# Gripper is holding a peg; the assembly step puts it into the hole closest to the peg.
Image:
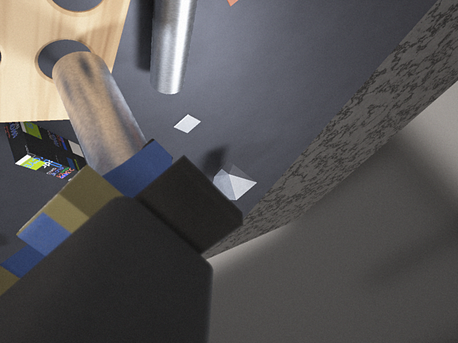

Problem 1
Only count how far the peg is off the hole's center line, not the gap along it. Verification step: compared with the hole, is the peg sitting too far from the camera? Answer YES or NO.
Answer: NO
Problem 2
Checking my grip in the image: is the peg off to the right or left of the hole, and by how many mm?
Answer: Right, 4.6 mm
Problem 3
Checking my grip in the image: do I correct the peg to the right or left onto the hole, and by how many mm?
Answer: Left, 4.6 mm
